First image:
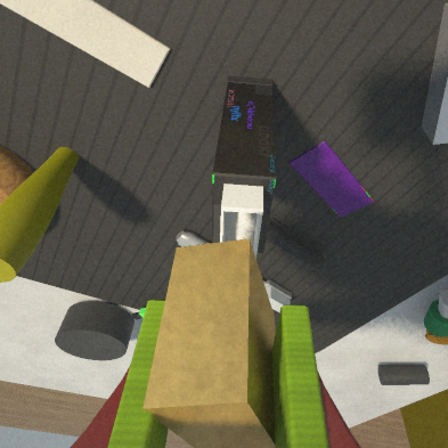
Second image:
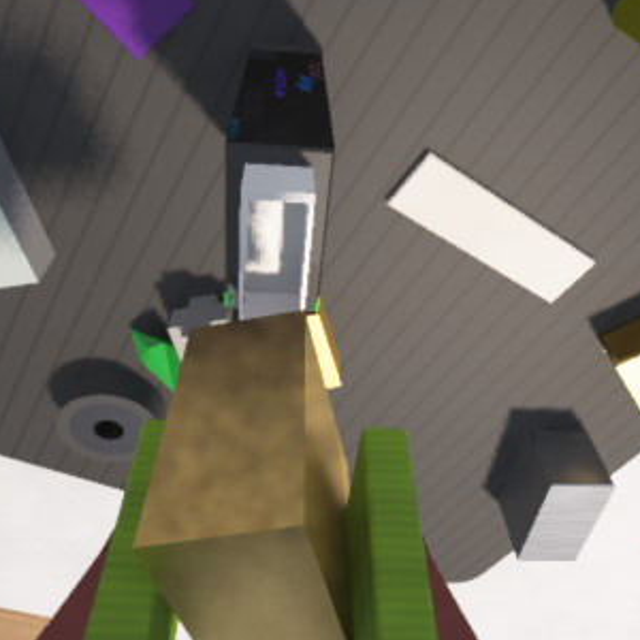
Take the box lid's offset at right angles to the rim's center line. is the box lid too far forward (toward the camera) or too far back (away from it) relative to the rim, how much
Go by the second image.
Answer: too far back, 9 mm

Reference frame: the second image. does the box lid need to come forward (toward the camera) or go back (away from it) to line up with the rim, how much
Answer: forward, 9 mm

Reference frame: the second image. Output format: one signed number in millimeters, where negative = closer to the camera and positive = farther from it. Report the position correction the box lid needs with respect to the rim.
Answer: -9

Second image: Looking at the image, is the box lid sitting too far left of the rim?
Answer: No

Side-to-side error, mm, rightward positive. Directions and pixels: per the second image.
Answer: 1 mm

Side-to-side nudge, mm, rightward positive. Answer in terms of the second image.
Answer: -1 mm

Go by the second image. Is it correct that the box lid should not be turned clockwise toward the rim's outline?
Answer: No

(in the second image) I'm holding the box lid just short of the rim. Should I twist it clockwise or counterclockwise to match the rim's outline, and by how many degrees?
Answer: Clockwise, 15.9 degrees.

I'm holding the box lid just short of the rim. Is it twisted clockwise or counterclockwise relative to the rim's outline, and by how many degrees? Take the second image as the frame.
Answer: Counterclockwise, 15.9 degrees.

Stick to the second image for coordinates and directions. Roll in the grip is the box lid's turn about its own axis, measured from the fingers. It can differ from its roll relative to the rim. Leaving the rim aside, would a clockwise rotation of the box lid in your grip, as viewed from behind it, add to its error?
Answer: No
